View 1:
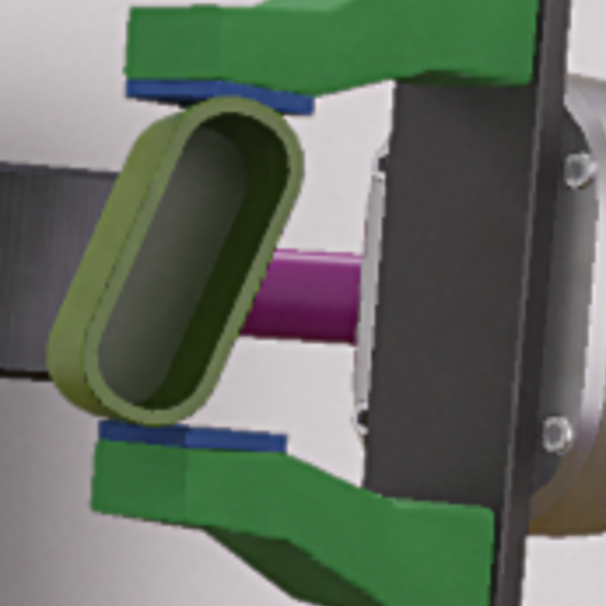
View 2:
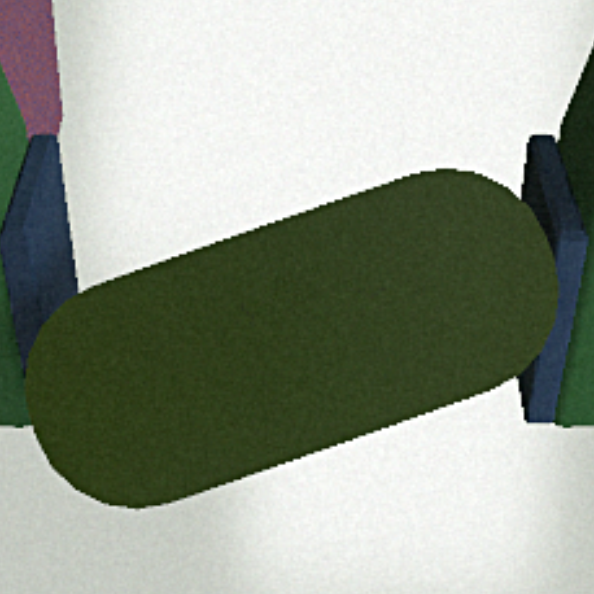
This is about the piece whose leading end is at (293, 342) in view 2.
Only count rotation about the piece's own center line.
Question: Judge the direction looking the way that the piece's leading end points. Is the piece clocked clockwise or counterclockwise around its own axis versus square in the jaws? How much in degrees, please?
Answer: Counterclockwise, 19°
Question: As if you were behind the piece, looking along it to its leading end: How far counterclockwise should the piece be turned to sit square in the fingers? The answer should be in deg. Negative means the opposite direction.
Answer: -19
